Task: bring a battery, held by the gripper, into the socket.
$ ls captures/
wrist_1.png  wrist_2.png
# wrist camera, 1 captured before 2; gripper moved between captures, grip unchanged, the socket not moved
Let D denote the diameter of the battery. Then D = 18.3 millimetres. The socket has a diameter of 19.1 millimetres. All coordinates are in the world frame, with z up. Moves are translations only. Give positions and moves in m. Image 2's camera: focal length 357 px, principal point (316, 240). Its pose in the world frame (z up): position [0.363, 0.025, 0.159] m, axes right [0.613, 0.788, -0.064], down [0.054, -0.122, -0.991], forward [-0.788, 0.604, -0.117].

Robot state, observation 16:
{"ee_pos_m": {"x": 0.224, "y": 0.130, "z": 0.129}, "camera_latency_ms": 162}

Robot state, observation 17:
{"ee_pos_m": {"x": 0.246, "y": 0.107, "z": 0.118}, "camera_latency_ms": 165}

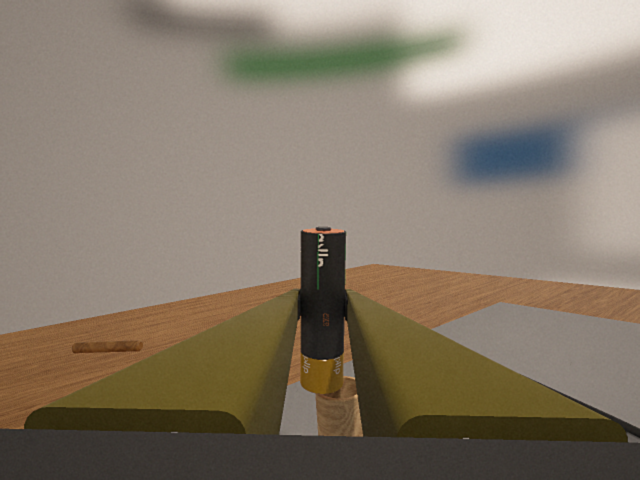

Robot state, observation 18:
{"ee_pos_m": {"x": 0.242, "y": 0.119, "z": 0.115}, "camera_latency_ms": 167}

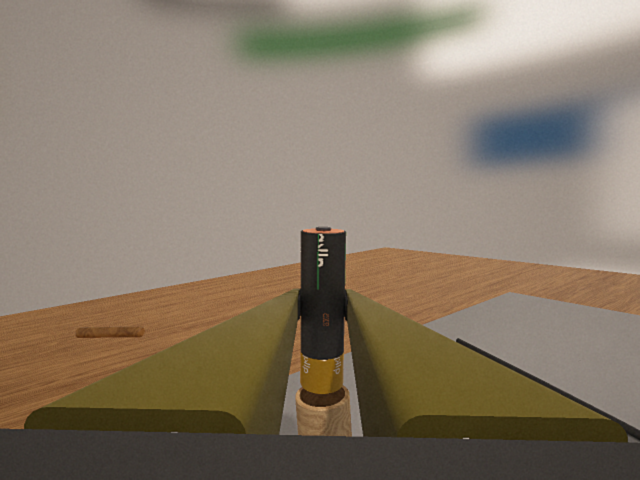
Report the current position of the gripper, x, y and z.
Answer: {"x": 0.242, "y": 0.119, "z": 0.115}
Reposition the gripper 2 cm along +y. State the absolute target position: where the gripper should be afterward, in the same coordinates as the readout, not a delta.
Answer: {"x": 0.242, "y": 0.139, "z": 0.115}
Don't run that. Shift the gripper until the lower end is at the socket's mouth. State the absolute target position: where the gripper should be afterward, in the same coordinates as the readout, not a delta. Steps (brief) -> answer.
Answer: Now at {"x": 0.242, "y": 0.119, "z": 0.115}
Move by {"x": 0.003, "y": -0.002, "z": -0.003}
x: 0.242 + 0.003 = 0.245
y: 0.119 - 0.002 = 0.117
z: 0.115 - 0.003 = 0.112
=> {"x": 0.245, "y": 0.117, "z": 0.112}
